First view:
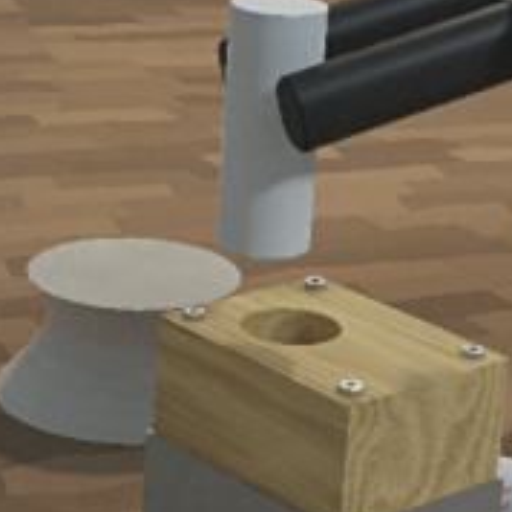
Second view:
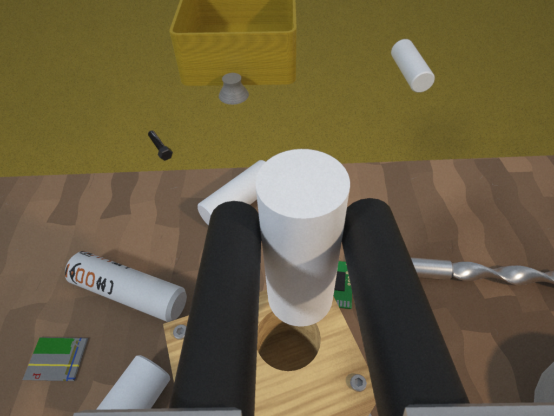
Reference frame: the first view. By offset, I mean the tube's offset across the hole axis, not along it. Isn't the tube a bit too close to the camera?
No
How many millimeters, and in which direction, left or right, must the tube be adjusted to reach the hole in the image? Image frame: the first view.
7.5 mm, right
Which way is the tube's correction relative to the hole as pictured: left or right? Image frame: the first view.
Right
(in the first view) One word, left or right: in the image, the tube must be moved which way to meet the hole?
right
